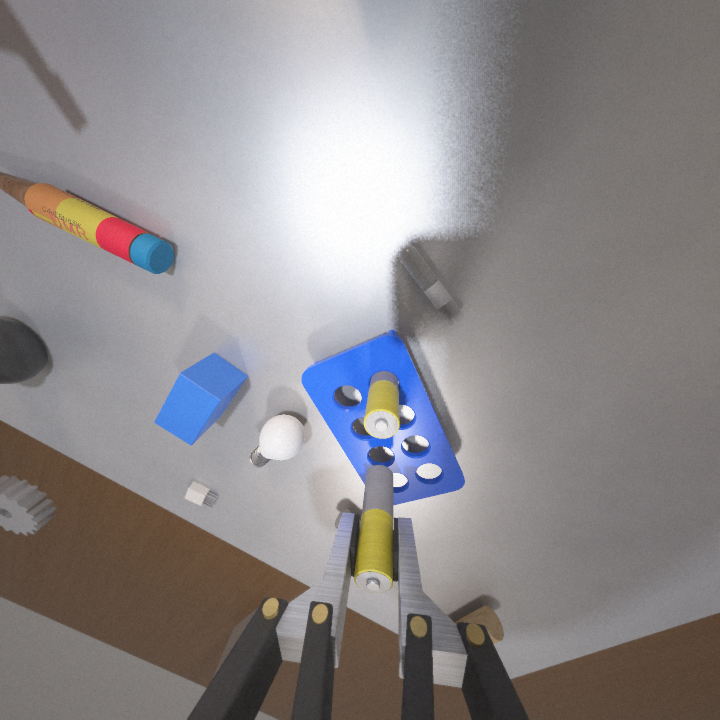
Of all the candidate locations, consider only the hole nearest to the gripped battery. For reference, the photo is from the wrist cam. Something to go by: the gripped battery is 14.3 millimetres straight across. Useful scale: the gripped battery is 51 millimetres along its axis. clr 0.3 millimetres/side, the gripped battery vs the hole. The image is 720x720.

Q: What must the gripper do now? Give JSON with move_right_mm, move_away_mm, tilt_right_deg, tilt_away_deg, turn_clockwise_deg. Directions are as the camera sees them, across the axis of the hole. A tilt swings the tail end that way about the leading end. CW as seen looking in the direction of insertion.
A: {"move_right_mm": -0.1, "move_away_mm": 0.2, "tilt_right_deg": 0, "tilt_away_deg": 0, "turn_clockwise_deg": 0}
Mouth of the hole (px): x=380, y=457
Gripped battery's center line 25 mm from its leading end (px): x=377, y=518
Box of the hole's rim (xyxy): [367, 447, 393, 467]
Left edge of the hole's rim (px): x=367, y=456
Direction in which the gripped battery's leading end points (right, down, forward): [0.12, -0.40, 0.91]
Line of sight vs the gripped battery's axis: 47 deg
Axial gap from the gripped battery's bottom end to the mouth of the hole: 12.8 mm
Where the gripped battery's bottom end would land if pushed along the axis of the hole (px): x=380, y=457
